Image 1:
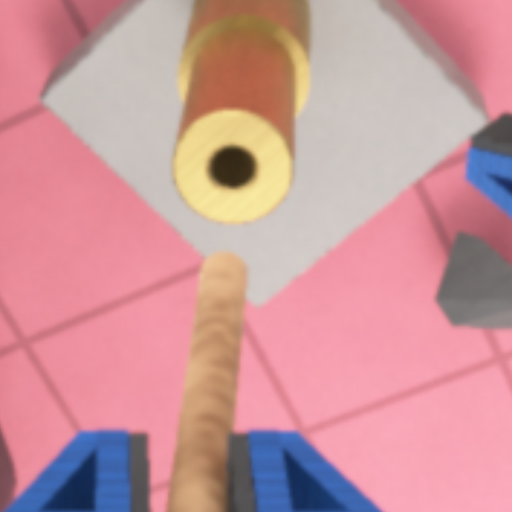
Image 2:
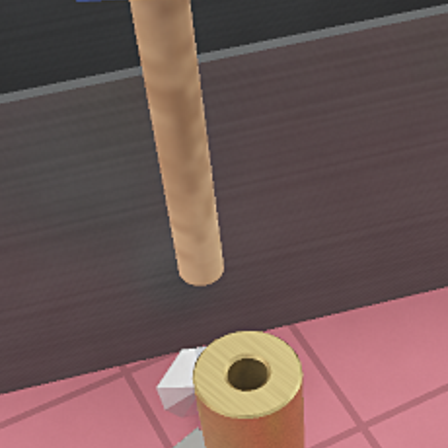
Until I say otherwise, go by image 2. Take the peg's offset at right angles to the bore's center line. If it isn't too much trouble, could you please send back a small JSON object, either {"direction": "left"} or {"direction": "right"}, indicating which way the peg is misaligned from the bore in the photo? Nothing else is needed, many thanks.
{"direction": "left"}
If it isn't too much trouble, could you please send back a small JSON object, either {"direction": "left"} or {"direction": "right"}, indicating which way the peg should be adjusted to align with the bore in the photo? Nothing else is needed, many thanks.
{"direction": "right"}
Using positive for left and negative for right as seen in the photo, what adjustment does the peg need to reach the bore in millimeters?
-4.4 mm
